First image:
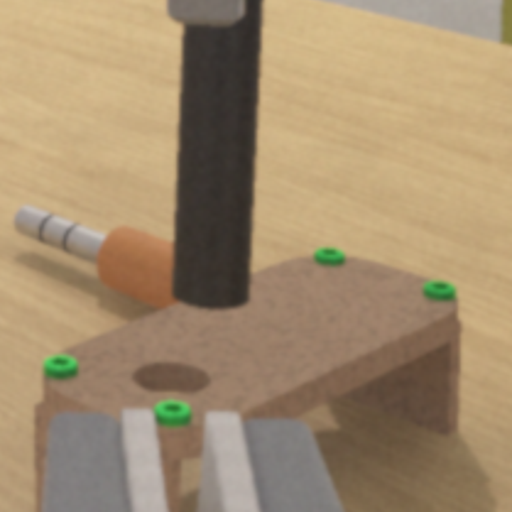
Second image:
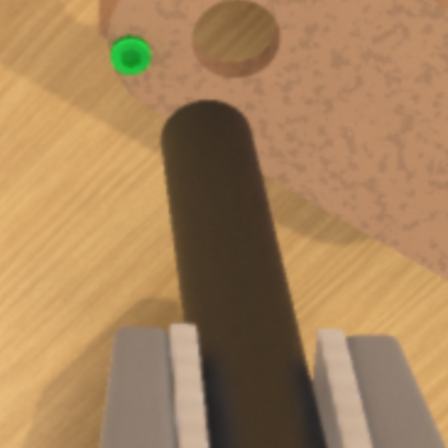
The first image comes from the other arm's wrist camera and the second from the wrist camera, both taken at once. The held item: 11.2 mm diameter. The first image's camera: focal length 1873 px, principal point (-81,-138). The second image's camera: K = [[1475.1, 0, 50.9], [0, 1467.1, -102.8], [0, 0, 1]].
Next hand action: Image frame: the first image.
Shift the held item 5.5 mm left and 5.4 mm away from the camera. Then push it straight in.
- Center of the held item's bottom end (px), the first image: (210,295)
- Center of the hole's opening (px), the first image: (171,378)
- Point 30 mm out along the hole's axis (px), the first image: (172,182)
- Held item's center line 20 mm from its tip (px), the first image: (216,160)
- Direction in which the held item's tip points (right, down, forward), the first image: [-0.02, 0.99, 0.13]
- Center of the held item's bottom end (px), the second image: (206,139)
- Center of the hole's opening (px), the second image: (236,39)
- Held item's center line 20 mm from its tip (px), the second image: (224,236)
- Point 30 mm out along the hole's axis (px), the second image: (259,158)
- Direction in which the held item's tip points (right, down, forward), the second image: [0.00, -0.38, 0.93]
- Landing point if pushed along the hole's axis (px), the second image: (198,81)
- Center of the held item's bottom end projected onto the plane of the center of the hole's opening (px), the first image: (209,395)
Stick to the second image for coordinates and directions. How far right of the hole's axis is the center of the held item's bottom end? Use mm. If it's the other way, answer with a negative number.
-5.7
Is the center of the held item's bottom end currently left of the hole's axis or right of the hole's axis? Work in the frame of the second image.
Left
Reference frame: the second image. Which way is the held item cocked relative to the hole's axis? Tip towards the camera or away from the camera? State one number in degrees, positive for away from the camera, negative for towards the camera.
-2
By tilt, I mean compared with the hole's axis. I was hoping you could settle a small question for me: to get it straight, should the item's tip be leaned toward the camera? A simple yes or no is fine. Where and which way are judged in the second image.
No
